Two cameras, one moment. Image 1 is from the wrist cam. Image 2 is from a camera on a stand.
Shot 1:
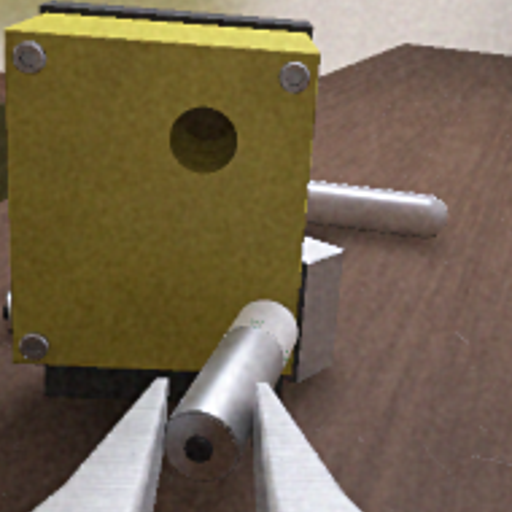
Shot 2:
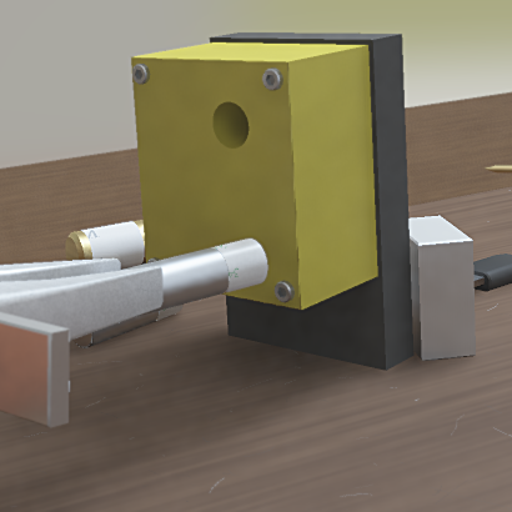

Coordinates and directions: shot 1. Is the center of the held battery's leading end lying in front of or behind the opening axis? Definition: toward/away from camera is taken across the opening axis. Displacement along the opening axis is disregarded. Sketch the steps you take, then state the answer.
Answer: Shot 1: tip at (267, 328), opening at (203, 140)
Shot 2: tip at (254, 260), opening at (230, 125)
Let g be the gap along the axis, d the offset away from shot 1's camera, and s the offset to the right in shot 1
s ≈ 14.5 mm
In shot 1 it looks 39.2 mm out along the axis: 0.22 g + 0.96 d - 0.17 s = 39.2
In shot 2 it looks 2.9 mm out along the axis: 0.66 g + 0.14 d - 0.73 s = 2.9
Solving: g = 11.8 mm, d = 40.7 mm
Answer: Behind

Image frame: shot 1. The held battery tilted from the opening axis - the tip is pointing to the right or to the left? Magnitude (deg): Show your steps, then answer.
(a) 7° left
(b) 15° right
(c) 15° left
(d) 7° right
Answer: Tip at (267, 328)
50 mm back along its center line: (199, 447)
If it were straight, that would be at (276, 452)
The difference has a component of 77.1 px to the left
At about 5.82 px/mm, that's 77.1 / 5.82 = 13.2 mm
Its tail end leans asin(13.2 / 50) = 15° that way, so its tip points to the right
Answer: b

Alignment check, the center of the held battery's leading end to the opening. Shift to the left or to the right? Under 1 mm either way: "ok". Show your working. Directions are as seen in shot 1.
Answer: Tip at (267, 328), opening at (203, 140)
Gap along the axis ≈ 11.8 mm
Pushed straight in, it lands at (265, 308)
Its miss has a component of 63.0 px to the right
Scale that way ≈ 4.34 px/mm
Offset = 63.0 / 4.34 = 14.5 mm
Answer: Left
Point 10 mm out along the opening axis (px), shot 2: (210, 130)
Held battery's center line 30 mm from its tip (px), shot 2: (172, 281)
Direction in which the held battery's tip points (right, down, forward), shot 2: [0.84, -0.16, 0.51]
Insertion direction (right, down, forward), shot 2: [0.67, -0.18, 0.72]
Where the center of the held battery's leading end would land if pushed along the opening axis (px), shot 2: (278, 251)

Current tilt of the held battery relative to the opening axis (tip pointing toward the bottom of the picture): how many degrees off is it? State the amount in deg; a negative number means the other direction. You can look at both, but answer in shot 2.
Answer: 4

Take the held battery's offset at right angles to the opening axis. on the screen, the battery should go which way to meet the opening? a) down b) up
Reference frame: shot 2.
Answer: b

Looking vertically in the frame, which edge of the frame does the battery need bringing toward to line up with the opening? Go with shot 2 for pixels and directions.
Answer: The top edge
